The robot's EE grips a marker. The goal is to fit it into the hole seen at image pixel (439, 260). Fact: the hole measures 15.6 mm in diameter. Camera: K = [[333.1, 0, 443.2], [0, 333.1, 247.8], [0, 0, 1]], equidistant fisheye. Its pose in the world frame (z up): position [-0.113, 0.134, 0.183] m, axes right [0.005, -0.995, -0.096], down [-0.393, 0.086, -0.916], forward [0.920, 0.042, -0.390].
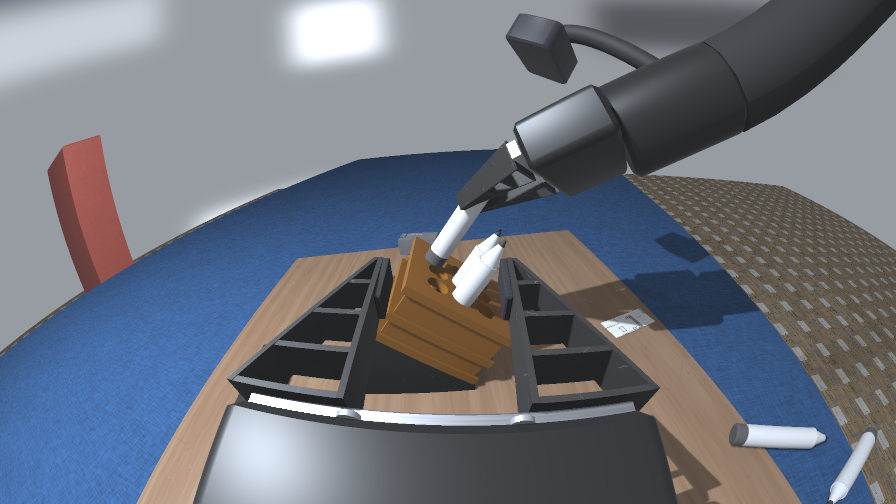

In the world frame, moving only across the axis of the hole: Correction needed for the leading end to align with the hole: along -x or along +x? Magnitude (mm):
9.0 mm +x
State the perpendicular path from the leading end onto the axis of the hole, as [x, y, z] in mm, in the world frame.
[9.0, -4.0, -3.1]
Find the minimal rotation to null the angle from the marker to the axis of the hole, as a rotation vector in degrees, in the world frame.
[0, 0, 0]
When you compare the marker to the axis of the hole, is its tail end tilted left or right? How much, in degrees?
0.0°
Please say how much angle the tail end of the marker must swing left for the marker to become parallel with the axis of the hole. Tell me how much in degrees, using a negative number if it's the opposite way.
0.0
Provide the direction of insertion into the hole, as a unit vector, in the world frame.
[0.00, 0.61, -0.79]
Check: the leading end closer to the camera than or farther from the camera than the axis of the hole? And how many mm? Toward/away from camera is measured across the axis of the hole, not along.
9.9 mm closer
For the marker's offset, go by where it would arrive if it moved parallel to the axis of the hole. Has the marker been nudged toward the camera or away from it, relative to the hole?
Toward it
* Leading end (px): (433, 262)
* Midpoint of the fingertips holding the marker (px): (467, 204)
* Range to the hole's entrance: 24.9 cm
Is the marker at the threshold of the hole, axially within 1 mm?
Yes
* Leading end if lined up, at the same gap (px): (439, 260)
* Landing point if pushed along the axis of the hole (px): (432, 262)
